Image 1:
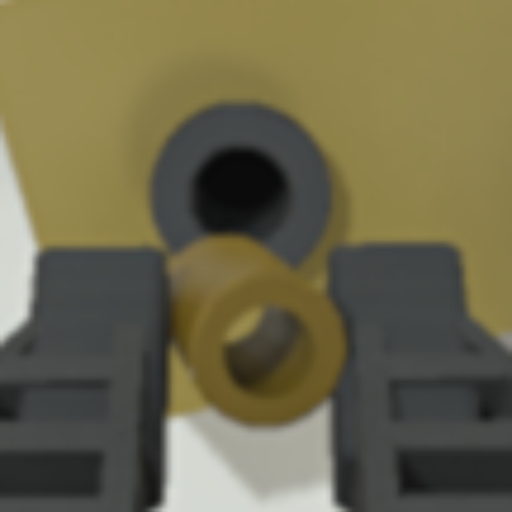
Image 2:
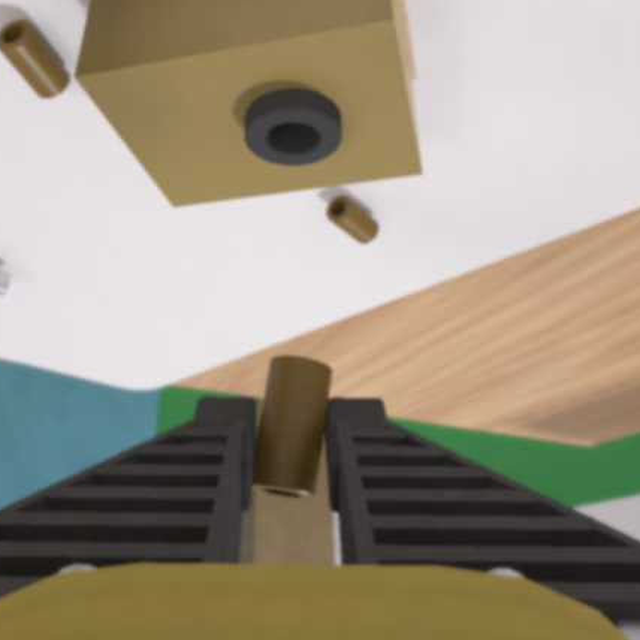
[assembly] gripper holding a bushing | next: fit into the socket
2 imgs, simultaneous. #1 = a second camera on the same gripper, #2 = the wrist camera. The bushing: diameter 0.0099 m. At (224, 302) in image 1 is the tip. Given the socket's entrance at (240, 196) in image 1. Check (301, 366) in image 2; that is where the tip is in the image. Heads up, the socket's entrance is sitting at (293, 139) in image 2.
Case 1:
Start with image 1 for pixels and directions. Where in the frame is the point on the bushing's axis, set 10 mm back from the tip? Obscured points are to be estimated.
(246, 327)
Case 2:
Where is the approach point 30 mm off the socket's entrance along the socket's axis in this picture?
(240, 246)
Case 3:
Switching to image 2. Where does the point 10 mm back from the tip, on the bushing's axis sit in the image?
(291, 431)
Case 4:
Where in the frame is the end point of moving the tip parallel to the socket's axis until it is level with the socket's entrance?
(299, 134)
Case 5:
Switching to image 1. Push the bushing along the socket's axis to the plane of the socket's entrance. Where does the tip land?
(229, 213)
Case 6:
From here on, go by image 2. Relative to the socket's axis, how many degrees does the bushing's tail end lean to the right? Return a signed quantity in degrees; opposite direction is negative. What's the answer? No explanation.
-9
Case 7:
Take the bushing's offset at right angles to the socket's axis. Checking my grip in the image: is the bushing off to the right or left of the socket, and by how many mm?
Right, 1 mm
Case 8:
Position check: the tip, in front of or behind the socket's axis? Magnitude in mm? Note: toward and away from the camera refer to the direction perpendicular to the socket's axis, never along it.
2 mm in front
